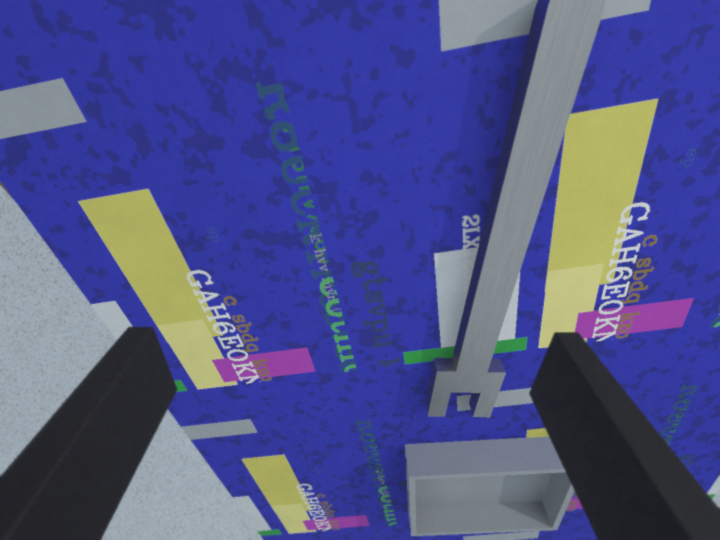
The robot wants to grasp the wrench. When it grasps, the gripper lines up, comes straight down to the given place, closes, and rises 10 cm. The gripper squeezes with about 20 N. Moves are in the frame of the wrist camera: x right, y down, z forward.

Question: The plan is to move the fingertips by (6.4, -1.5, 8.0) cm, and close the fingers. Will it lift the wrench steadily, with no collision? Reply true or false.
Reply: true
